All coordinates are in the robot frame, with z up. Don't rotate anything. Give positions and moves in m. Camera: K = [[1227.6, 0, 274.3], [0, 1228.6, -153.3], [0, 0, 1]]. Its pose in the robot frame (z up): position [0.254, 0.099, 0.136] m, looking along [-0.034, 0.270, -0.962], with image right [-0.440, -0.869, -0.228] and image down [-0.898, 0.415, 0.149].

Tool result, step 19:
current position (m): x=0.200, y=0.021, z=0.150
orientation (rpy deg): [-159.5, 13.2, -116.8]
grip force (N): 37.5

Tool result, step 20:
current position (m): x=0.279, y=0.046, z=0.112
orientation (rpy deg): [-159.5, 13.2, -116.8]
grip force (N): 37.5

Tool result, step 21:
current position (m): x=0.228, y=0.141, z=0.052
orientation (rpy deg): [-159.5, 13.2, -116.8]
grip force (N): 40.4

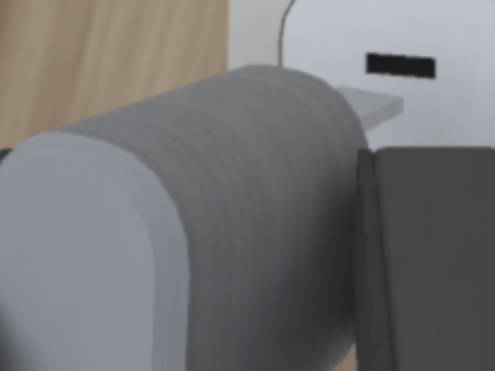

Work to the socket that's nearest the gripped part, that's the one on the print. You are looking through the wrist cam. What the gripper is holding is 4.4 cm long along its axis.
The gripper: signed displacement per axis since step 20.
x=-0.051, y=0.095, z=-0.060
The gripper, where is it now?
x=0.228, y=0.141, z=0.052
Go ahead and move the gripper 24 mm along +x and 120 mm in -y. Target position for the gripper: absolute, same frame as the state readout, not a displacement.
x=0.252, y=0.021, z=0.052
